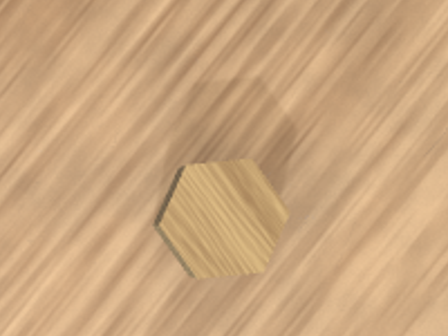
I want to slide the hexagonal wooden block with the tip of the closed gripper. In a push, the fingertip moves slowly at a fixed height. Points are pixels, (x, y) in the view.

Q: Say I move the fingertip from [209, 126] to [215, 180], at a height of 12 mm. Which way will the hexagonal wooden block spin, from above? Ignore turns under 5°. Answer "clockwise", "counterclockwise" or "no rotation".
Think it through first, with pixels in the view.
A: In the view, it goes mostly down.
The center of mass is at [219, 218].
The push's line passes through the center of mass.
Pushing down, through the center of mass, slides it with almost no turn.
Answer: no rotation
